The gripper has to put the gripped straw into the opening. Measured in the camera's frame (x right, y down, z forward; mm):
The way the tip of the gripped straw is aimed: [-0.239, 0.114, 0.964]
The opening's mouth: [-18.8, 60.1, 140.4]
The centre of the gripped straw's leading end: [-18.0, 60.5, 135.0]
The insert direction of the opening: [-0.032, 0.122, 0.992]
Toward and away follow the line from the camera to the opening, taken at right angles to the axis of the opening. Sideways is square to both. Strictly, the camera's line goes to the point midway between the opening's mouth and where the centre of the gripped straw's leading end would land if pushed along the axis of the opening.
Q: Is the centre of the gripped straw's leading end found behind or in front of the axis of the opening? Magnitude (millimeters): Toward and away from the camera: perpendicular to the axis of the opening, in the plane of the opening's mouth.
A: 1 mm behind
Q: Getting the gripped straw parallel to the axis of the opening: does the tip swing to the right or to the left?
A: right
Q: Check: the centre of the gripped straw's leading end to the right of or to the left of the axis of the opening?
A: right
